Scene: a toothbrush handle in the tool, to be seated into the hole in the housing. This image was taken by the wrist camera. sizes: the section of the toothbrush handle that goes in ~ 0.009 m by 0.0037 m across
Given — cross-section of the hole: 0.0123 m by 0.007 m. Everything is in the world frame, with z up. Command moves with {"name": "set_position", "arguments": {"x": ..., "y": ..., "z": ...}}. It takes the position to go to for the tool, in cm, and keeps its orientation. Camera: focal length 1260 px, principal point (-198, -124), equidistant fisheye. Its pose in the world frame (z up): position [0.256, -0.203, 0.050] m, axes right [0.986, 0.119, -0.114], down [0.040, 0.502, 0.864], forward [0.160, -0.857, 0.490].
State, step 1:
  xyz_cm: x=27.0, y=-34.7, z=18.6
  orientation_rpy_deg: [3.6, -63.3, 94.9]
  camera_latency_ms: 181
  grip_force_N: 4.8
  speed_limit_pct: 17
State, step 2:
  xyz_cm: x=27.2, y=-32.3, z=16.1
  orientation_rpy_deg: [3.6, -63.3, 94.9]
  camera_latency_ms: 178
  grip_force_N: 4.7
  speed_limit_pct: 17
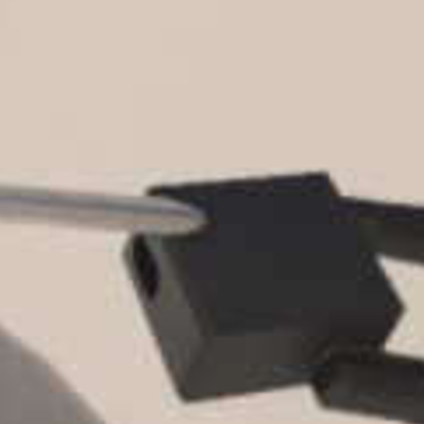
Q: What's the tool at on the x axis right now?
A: 27.2 cm
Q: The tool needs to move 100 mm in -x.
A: {"name": "set_position", "arguments": {"x": 17.2, "y": -32.3, "z": 16.1}}
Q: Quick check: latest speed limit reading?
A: 17%
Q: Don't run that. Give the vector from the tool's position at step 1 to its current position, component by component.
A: x=0.2, y=2.4, z=-2.5
